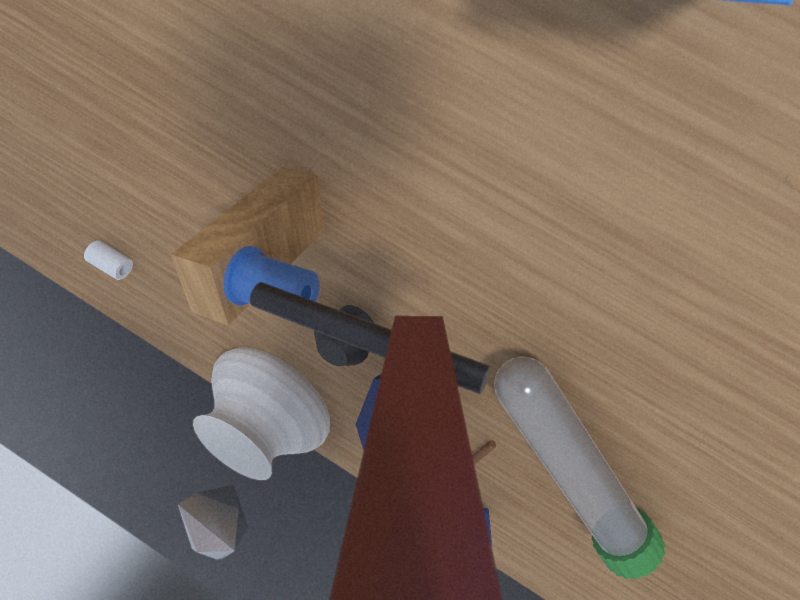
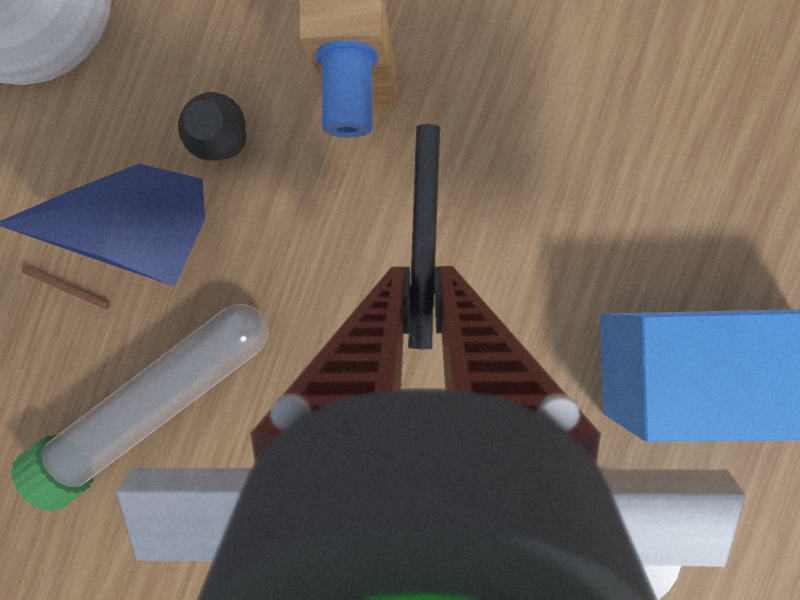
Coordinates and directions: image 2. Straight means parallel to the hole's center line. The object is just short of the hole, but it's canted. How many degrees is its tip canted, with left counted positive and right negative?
-3°

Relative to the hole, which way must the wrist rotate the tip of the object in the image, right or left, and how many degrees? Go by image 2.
Left, 3 degrees

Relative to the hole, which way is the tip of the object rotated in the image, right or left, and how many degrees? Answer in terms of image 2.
Right, 3 degrees

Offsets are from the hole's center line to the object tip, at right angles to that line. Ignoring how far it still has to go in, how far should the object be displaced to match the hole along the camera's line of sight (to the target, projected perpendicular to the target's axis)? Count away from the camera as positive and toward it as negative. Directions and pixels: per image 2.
+32.2 mm

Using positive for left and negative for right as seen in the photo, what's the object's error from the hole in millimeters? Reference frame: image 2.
-24.8 mm
